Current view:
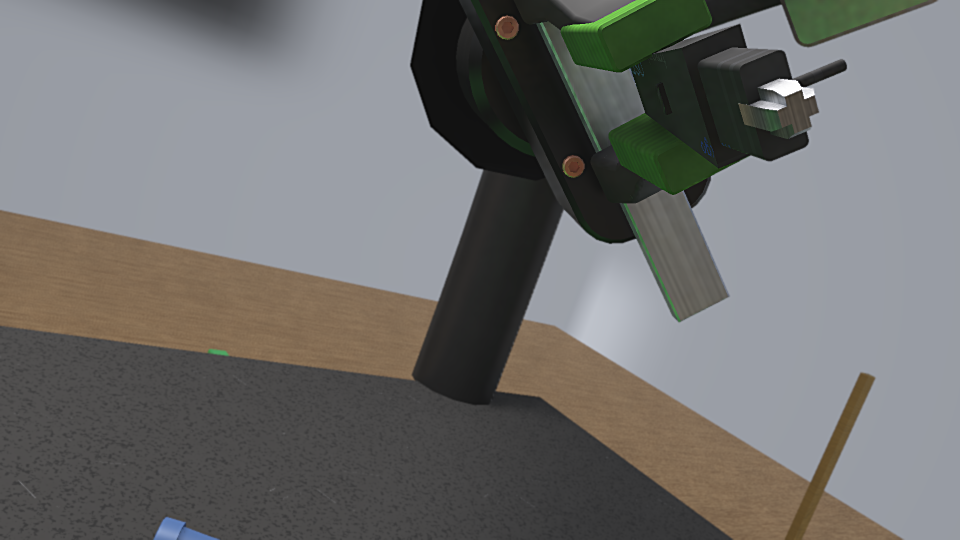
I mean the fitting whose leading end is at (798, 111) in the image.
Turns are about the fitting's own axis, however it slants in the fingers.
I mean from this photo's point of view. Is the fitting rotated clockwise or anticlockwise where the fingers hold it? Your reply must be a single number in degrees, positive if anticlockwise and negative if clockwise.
-5

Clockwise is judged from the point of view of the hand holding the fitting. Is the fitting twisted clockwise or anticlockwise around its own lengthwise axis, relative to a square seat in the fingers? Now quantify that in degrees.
anticlockwise, 5 degrees

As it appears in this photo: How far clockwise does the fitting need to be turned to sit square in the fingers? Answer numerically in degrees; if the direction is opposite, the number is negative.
-5
